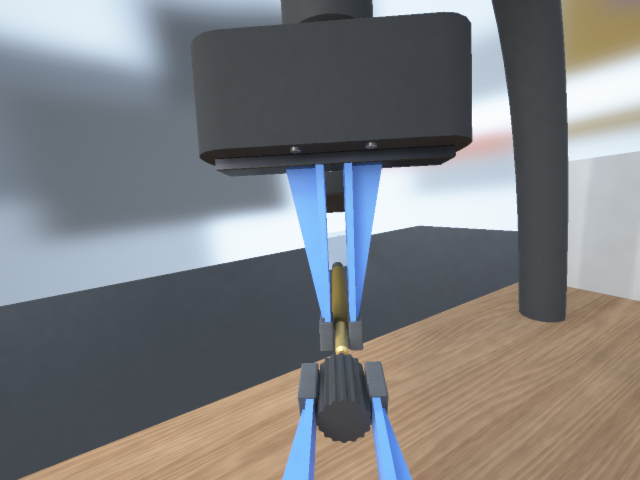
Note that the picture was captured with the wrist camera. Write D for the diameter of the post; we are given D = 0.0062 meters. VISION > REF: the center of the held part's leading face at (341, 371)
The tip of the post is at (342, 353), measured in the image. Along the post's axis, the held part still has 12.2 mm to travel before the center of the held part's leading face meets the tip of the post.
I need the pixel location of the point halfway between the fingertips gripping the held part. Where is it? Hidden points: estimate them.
(341, 376)
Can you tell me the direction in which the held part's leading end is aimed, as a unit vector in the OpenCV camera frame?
[0.01, -0.26, 0.97]
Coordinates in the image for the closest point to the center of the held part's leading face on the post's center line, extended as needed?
(343, 372)
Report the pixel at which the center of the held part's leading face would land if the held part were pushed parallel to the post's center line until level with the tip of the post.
(340, 352)
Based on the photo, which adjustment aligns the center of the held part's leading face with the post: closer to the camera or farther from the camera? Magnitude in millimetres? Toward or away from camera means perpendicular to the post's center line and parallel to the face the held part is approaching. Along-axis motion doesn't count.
farther, 0.4 mm
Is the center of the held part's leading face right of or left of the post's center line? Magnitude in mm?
left, 0.8 mm
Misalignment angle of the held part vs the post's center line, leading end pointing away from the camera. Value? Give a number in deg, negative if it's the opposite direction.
-1
